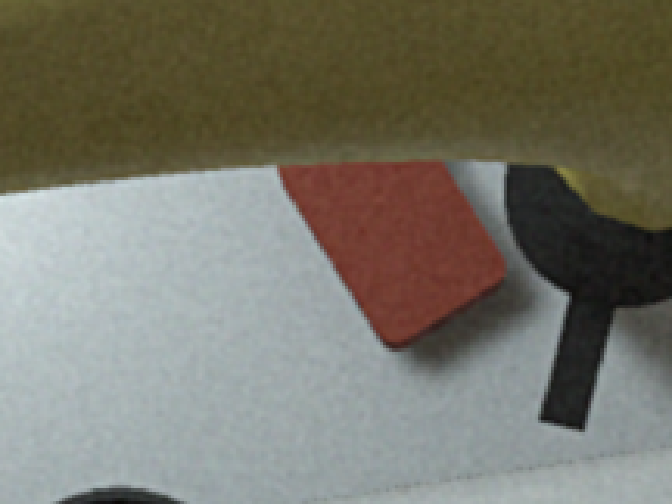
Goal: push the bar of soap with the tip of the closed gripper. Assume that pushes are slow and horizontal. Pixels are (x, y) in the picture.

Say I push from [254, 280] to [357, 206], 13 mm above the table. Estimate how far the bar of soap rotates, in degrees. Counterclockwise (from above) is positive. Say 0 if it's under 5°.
-24
